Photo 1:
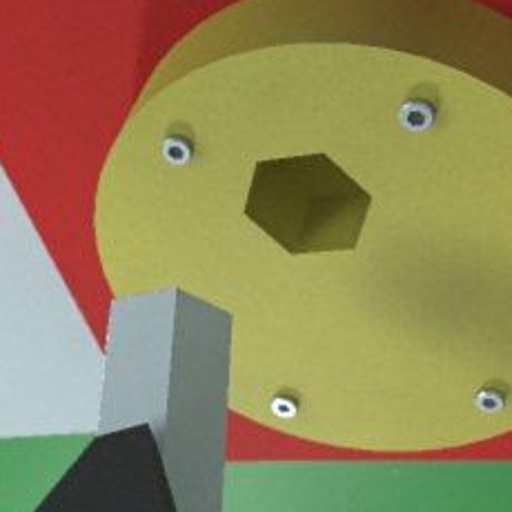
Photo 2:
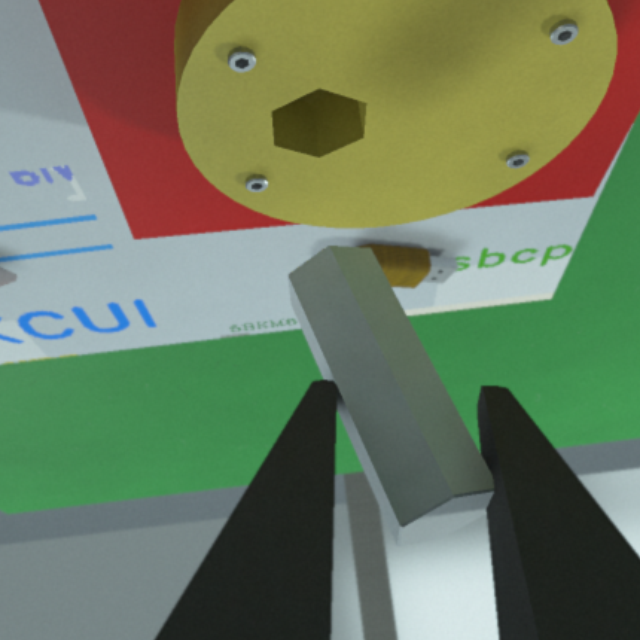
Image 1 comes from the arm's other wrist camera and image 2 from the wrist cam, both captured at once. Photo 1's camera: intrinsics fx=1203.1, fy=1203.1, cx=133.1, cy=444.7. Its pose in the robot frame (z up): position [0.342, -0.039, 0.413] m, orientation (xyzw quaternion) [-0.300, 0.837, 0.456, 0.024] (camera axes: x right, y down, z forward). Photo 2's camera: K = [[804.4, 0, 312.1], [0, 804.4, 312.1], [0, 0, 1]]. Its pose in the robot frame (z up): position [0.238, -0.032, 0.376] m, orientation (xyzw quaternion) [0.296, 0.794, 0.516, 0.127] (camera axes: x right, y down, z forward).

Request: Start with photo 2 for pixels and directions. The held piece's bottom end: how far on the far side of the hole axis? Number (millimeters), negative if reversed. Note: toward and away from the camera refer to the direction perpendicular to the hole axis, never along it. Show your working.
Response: Photo 2: tip at [329, 275], hole at [319, 125]
Photo 1: tip at [168, 324], hole at [306, 206]
Let g be the gap along the axis, d the offset away from photo 2's camera, and s the offset to the right in photo 2
s ≈ -1.8 mm
In photo 2 it looks 27.2 mm out along the axis: 0.78 g + 0.63 d = 27.2
In photo 1 it looks -12.1 mm across the axis (right is positive): -0.81 d + 0.59 s = -12.1
Solving: g = 23.9 mm, d = 13.6 mm
Final answer: 13.6
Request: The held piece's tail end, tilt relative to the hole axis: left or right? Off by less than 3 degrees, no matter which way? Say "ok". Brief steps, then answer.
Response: Tip at [329, 275]
50 mm back along its center line: [447, 519]
If it were straight, that would be at [365, 550]
The difference has a component of 84.6 px right
At about 6.44 px/mm, that's 84.6 / 6.44 = 13.1 mm
Its tail end leans asin(13.1 / 50) = 15° that way, so its tip points left
Final answer: Right
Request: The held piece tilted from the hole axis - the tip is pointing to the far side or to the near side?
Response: Far side
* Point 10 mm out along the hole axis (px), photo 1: [289, 252]
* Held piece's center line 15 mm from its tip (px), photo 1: [160, 420]
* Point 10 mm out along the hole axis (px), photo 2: [325, 169]
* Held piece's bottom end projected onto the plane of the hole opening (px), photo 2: [315, 170]
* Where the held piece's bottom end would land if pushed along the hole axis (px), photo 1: [216, 212]
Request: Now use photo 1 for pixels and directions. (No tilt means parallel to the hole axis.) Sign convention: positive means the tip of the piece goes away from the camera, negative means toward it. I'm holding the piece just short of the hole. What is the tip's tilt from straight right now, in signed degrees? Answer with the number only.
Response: -8
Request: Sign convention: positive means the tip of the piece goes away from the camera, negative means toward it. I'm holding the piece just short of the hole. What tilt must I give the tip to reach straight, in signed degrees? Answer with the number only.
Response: 8
